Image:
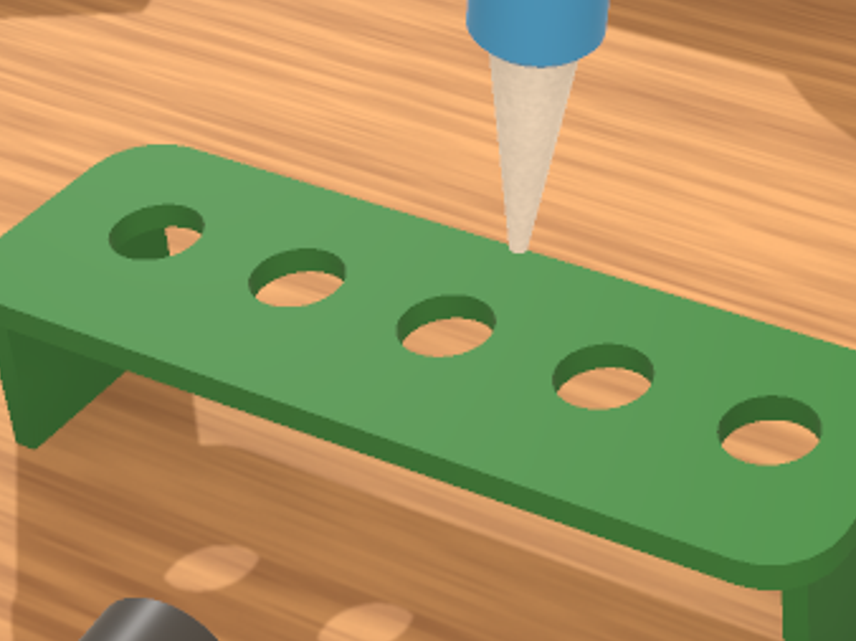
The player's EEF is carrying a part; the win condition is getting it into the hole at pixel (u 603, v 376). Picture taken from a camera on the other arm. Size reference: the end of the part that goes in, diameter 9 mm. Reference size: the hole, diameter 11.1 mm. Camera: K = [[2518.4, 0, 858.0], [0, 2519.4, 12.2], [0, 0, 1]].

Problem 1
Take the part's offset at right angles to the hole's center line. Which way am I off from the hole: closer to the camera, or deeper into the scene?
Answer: Closer to the camera.
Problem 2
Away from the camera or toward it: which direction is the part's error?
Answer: Toward the camera.
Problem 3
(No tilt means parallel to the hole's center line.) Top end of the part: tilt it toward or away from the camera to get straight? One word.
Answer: away
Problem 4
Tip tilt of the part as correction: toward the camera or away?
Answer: As correction, the tip should be tilted 5° toward the camera.
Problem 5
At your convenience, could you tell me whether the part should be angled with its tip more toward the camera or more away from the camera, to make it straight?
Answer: Toward
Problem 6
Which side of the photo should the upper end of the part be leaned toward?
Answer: The left.
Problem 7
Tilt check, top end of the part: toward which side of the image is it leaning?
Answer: Right
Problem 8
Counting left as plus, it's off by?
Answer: 7.5 mm
